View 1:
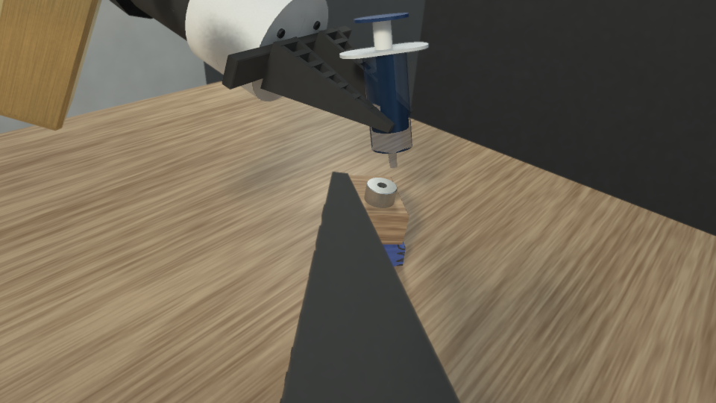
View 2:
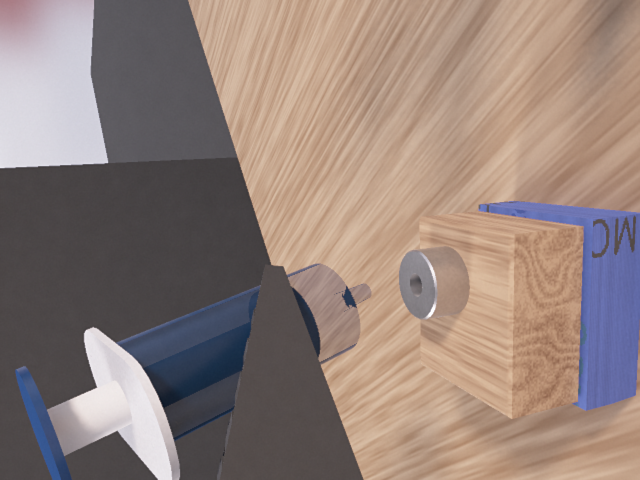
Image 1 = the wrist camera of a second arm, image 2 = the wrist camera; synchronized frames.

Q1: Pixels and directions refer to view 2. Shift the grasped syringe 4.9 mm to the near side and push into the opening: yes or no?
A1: No. Swing the grasped syringe's rear end 13 degrees toward the top of the picture and 10 degrees to the far side, pivoting on its tip. Then make that move, and guide it straight in.
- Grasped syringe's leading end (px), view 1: (393,166)
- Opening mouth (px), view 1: (382,185)
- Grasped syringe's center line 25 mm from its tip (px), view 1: (389,122)
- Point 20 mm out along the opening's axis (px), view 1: (388,153)
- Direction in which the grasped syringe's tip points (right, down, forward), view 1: [0.11, 0.90, 0.41]
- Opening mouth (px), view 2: (415,284)
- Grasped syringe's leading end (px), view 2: (366,290)
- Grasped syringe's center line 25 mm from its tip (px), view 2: (284,328)
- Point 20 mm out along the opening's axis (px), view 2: (343,295)
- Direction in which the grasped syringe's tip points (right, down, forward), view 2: [0.79, -0.29, 0.54]
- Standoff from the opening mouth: 11.4 mm
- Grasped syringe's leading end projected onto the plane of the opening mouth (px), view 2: (405,284)
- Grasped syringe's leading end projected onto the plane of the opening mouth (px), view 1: (389,184)
